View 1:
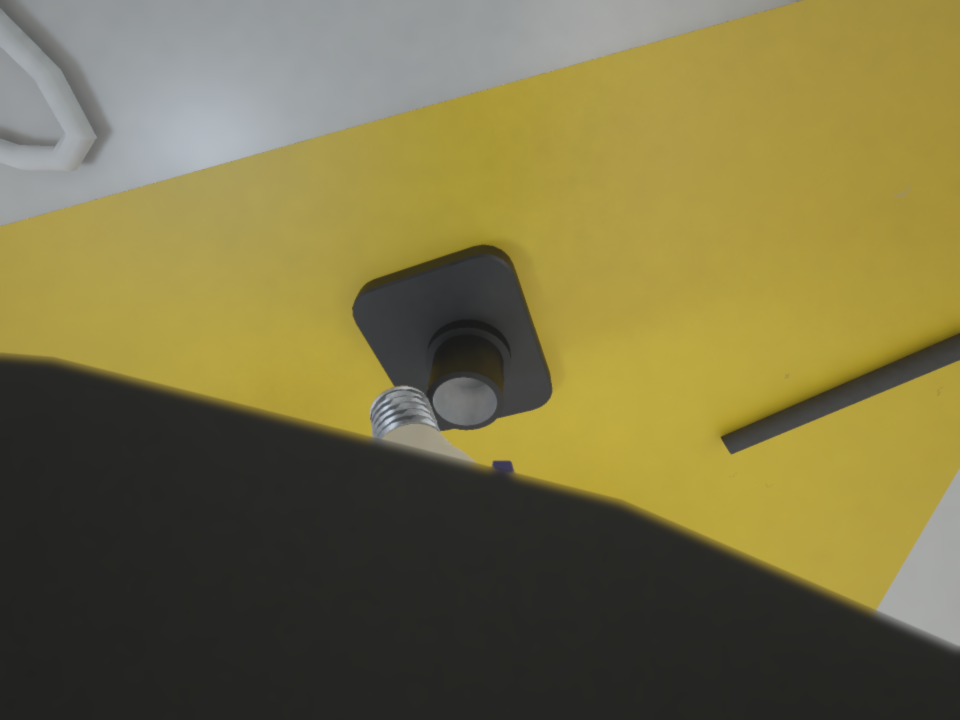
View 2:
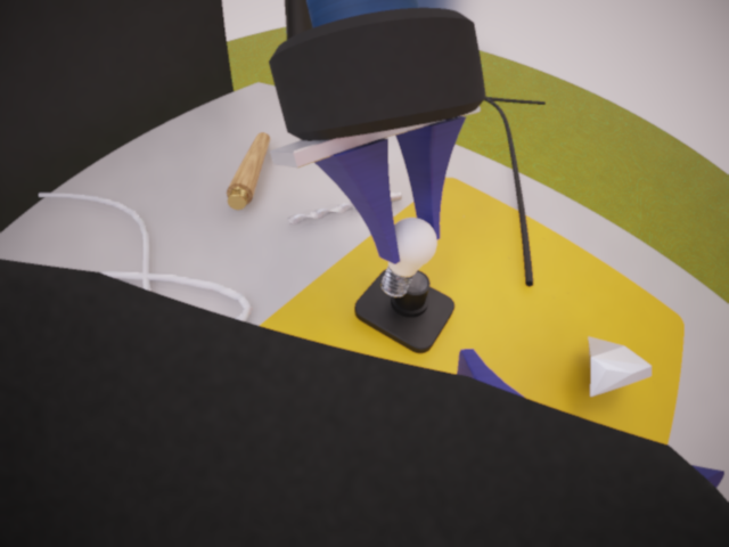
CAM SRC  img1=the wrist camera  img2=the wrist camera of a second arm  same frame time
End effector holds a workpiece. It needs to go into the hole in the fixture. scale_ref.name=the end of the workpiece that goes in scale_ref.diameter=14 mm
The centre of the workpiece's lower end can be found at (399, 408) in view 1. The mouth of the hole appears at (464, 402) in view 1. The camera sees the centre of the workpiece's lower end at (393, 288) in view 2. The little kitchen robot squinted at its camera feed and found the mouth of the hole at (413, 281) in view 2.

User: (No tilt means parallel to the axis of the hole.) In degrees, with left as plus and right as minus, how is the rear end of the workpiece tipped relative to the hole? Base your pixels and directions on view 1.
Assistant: -18°

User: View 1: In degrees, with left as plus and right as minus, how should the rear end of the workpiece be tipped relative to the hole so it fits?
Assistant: +18°

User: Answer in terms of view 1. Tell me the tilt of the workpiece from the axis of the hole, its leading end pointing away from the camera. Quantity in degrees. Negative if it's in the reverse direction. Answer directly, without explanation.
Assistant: 7

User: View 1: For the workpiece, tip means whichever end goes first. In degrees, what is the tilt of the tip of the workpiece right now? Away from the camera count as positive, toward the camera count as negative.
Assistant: +7°
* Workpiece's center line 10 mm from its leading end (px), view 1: (407, 437)
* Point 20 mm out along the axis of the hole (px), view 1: (459, 470)
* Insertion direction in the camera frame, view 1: [0.03, -0.60, 0.80]
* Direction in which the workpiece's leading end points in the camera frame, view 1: [-0.30, -0.52, 0.80]
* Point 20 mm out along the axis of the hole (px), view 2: (419, 256)
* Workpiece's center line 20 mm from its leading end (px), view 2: (405, 258)
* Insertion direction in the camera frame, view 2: [-0.03, 0.65, 0.76]
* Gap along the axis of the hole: 3.5 mm
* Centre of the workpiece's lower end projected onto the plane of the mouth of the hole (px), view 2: (392, 292)
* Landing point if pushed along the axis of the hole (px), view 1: (402, 398)
